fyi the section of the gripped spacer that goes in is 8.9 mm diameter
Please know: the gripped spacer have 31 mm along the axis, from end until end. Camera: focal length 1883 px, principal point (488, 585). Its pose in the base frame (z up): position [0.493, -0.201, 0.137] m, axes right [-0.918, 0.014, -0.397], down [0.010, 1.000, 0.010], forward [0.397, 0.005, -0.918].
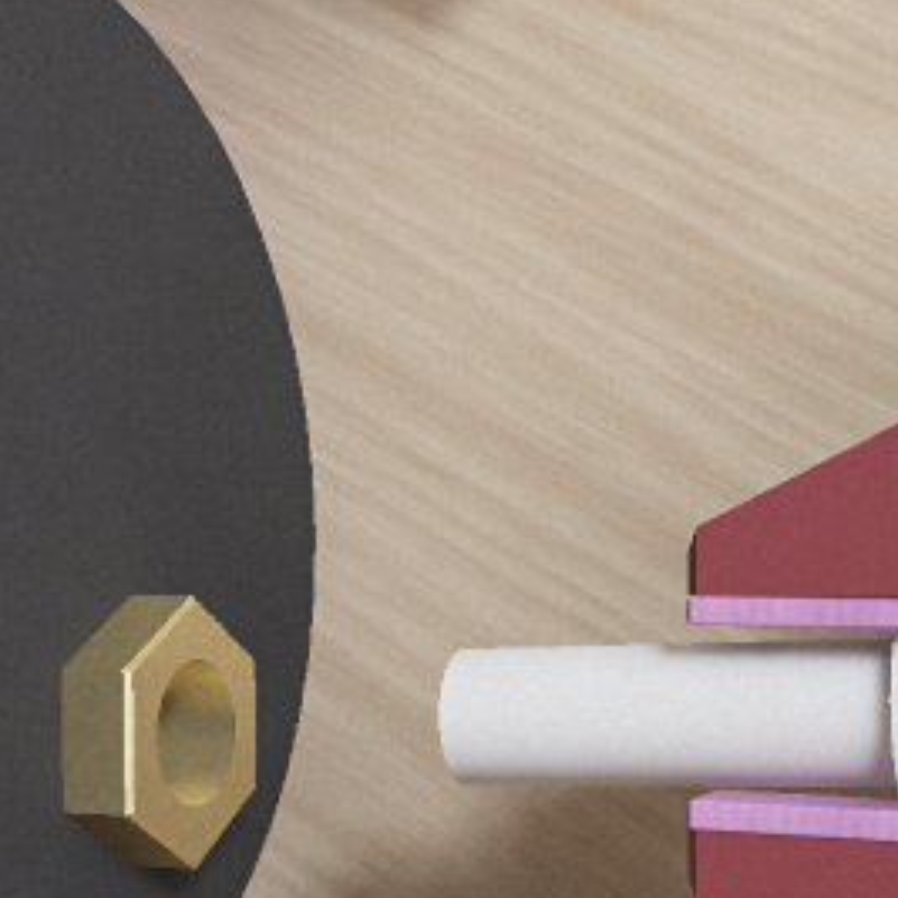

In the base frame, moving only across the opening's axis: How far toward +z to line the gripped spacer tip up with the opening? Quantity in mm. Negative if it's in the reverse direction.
-6.0
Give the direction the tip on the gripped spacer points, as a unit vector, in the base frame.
[1.00, 0.03, 0.02]
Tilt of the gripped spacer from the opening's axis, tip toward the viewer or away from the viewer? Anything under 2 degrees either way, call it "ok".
ok
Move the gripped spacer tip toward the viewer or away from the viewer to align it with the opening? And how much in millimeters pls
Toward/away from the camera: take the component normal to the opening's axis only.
Away, 6.1 mm
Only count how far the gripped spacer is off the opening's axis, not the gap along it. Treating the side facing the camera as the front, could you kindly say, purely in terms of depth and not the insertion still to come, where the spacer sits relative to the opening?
In front of it
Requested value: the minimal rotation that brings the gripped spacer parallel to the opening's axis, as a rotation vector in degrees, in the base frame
[0, 1, -1]
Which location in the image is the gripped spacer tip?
(466, 717)
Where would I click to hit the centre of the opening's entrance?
(197, 732)
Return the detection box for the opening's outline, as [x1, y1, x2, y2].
[156, 659, 235, 806]
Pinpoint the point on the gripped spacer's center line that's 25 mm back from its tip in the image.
(845, 712)
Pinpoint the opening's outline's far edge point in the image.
(235, 733)
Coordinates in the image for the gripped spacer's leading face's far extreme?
(492, 717)
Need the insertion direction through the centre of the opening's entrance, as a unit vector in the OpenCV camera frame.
[-0.92, 0.01, 0.40]
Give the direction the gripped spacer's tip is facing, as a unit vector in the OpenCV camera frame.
[-0.92, 0.04, 0.38]
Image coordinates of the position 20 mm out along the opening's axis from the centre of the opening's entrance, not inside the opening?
(443, 738)
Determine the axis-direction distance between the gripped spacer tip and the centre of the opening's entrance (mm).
24.4 mm
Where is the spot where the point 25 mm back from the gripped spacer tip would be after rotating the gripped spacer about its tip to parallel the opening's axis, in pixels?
(844, 724)
